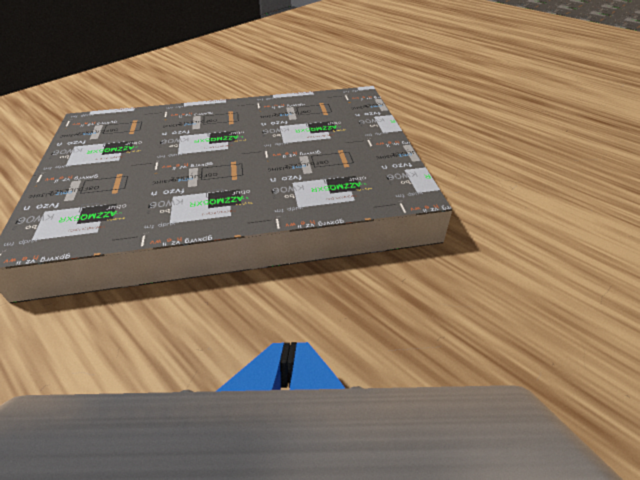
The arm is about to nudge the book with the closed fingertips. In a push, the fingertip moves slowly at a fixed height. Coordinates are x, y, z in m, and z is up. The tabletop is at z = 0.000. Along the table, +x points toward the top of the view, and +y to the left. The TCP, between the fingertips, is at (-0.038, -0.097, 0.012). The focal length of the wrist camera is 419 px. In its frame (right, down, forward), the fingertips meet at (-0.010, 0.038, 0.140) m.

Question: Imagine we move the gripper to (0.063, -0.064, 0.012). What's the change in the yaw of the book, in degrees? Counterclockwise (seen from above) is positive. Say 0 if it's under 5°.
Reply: 0

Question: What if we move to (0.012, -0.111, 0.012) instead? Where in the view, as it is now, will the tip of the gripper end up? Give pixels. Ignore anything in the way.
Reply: (330, 249)
